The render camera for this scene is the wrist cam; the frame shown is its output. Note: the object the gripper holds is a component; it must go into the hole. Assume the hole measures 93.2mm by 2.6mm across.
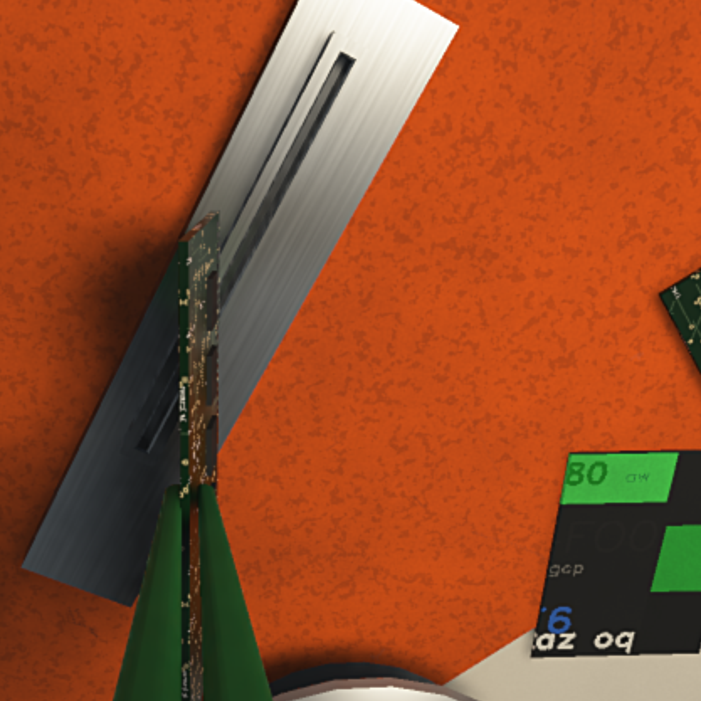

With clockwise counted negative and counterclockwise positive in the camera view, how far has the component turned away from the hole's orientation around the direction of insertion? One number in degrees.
+26°

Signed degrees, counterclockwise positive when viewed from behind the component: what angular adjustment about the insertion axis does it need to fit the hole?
-26

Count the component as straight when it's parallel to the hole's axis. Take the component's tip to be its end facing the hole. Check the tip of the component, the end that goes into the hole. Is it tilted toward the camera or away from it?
Away from it

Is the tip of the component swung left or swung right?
It's swung right.

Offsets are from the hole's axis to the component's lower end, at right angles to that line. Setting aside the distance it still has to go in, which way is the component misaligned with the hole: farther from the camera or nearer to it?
Farther

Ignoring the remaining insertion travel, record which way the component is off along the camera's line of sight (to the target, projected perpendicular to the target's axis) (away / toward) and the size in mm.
Away, 30.0 mm

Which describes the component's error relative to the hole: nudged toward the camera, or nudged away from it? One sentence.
It's nudged away from the camera.

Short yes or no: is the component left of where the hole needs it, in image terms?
Yes

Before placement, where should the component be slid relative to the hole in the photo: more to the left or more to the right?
It should be slid more to the right.
